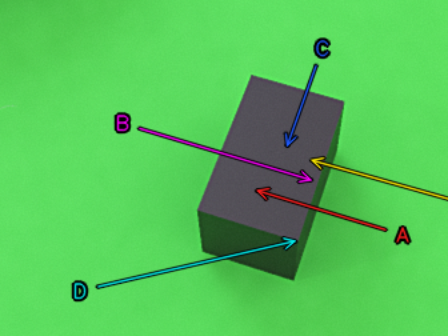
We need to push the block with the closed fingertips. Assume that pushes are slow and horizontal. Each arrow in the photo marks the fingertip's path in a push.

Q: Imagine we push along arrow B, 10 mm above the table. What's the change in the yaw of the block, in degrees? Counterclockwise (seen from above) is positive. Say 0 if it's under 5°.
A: -42
